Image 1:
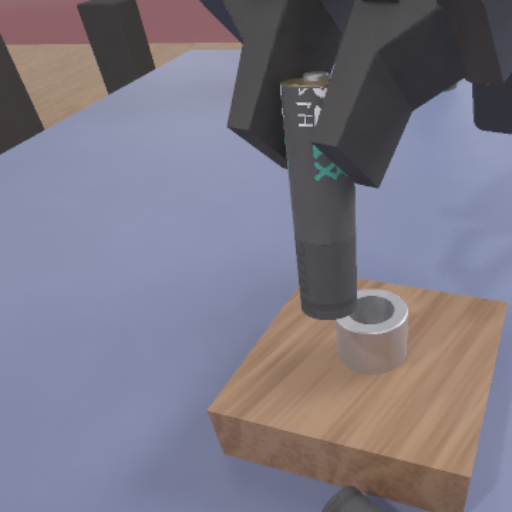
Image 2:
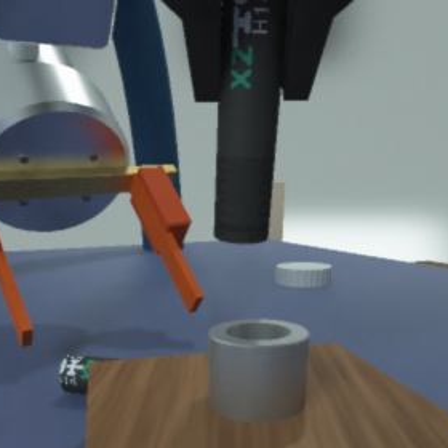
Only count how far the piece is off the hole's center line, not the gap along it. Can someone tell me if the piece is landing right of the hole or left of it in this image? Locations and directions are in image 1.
It's landing left of it.

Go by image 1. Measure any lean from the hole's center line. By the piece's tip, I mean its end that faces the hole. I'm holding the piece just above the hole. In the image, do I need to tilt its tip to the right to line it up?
Yes

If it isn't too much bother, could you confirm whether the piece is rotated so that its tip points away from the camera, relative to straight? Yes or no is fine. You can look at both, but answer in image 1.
No

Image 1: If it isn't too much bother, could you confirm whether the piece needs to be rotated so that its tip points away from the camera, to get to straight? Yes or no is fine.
Yes

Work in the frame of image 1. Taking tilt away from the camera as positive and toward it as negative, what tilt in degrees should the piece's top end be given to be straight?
-7.3°

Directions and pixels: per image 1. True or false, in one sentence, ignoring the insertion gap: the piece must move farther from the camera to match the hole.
True, it must move farther from the camera.

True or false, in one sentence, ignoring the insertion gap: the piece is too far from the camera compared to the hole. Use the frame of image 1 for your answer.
False, it is not too far from the camera.
